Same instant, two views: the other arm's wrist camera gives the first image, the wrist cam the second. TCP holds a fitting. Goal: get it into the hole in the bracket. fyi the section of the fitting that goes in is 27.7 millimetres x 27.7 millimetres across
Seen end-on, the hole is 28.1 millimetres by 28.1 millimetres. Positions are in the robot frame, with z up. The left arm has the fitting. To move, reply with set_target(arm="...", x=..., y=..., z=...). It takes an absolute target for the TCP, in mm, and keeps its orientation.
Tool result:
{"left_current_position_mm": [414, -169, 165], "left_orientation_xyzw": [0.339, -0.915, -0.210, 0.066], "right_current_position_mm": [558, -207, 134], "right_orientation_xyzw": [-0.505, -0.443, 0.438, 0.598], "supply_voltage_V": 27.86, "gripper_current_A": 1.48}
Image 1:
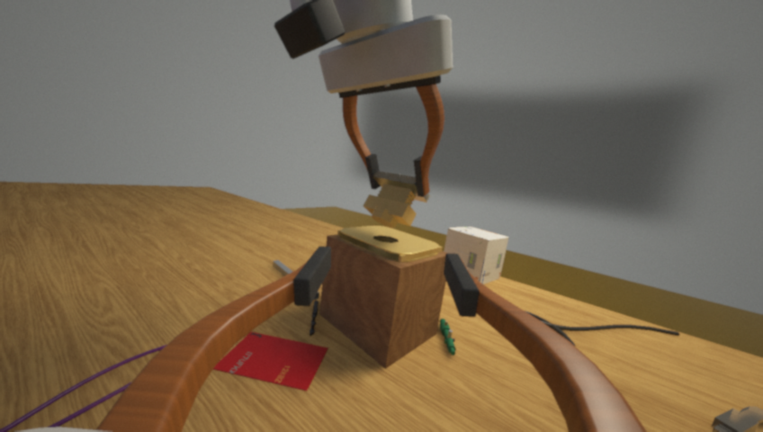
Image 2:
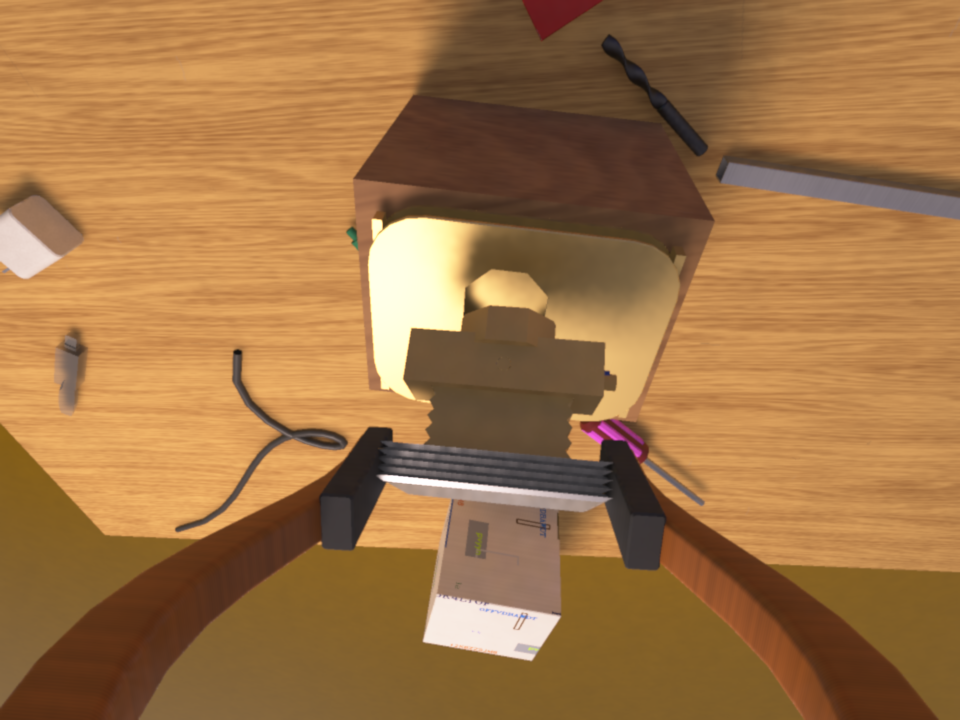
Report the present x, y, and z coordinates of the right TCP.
[558, -207, 134]
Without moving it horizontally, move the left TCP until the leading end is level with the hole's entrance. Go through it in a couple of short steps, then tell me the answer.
Now at [414, -169, 165]
Move by [0, 0, -19]
x: 414 + 0 = 414
y: -169 + 0 = -169
z: 165 - 19 = 146
Final answer: set_target(arm="left", x=414, y=-169, z=146)
